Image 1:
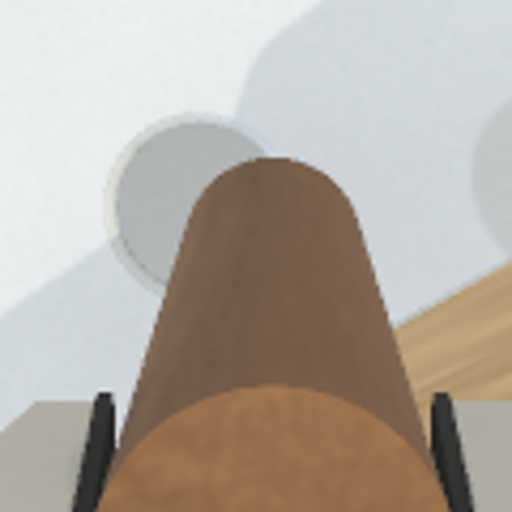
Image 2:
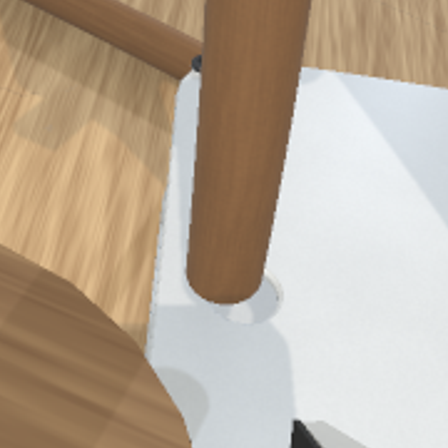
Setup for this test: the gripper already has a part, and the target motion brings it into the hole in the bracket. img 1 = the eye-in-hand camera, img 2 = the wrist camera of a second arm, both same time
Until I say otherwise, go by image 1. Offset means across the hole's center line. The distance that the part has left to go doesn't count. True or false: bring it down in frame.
False

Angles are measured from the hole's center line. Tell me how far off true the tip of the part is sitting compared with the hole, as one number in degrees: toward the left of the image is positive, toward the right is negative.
5.9°

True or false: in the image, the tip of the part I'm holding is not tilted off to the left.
False

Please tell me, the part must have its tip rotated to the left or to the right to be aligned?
To the right.

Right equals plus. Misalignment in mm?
6.8 mm

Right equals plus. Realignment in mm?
-6.8 mm
